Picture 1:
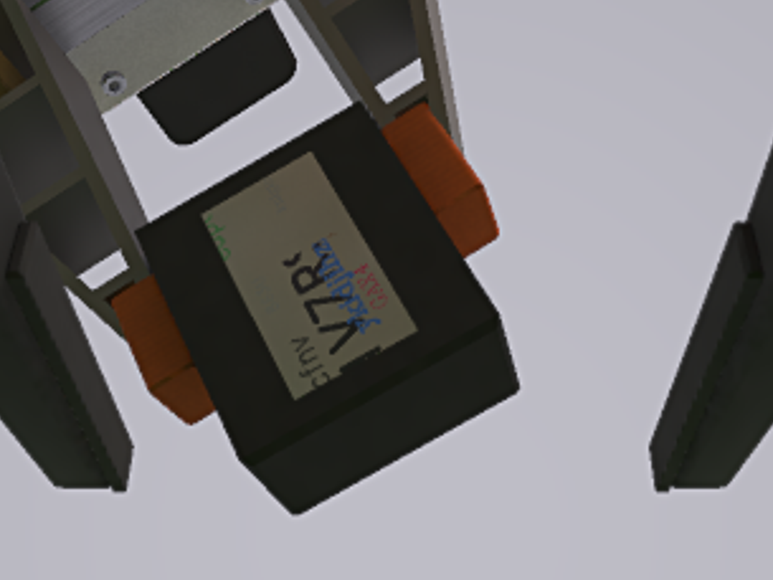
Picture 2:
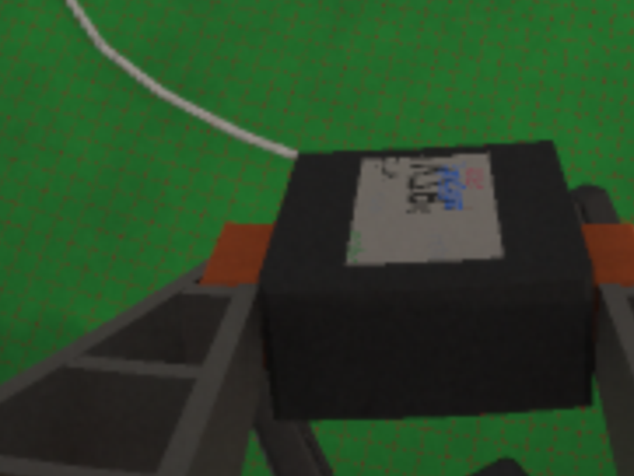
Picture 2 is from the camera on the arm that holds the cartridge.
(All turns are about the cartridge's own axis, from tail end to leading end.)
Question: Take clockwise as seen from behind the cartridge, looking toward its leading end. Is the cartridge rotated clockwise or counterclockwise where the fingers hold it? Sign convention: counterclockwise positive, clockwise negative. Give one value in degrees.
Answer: 3
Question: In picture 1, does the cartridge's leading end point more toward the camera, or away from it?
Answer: Toward
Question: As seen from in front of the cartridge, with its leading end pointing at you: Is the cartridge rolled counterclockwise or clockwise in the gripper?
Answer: Clockwise
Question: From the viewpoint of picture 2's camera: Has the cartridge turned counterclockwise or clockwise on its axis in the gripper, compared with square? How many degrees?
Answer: Counterclockwise, 3°
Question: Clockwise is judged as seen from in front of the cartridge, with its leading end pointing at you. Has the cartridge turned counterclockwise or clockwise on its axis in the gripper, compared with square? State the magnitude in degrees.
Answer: Clockwise, 3°
